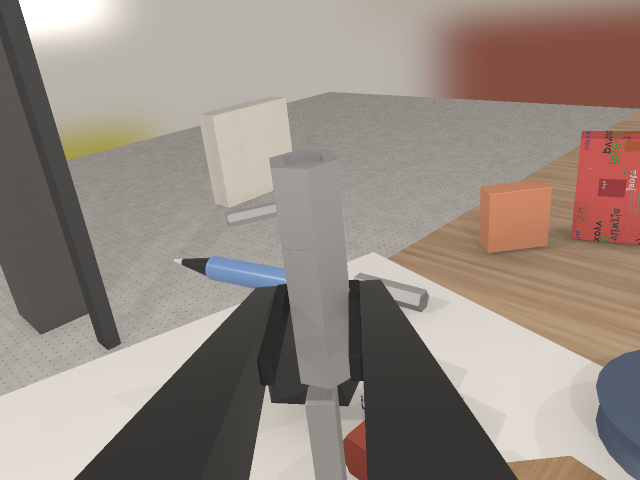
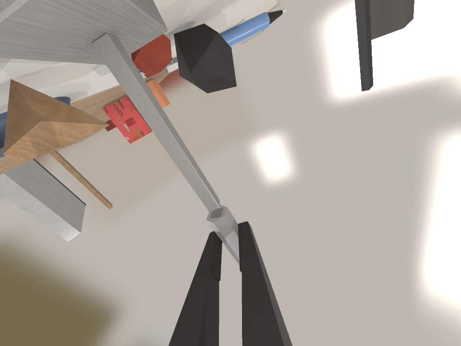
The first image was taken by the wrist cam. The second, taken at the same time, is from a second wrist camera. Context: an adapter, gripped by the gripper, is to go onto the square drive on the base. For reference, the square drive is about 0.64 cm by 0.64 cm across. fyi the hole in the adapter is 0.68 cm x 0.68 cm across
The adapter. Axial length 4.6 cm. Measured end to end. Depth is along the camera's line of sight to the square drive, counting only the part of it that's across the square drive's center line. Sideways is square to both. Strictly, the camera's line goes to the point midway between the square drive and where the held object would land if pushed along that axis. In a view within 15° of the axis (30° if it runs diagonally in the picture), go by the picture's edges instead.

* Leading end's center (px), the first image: (326, 370)
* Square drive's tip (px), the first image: (321, 392)
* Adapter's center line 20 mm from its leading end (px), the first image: (317, 286)
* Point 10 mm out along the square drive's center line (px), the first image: (316, 353)
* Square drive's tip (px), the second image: (214, 206)
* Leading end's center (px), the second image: (216, 213)
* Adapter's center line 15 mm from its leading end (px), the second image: (228, 230)
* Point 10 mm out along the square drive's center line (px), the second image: (223, 219)
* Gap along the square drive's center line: 5.2 mm
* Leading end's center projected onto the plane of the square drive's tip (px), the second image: (212, 206)
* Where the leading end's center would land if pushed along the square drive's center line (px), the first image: (329, 389)
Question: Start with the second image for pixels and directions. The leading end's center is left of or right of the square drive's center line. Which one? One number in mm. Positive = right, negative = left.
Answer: -1.1
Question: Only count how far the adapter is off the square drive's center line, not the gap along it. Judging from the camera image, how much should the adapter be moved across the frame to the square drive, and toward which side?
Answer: 1.1 mm toward the right
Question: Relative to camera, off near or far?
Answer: Far
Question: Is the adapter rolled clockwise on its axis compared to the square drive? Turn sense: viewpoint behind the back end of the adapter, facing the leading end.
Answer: No
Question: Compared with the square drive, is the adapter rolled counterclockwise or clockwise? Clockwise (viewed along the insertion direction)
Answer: Counterclockwise
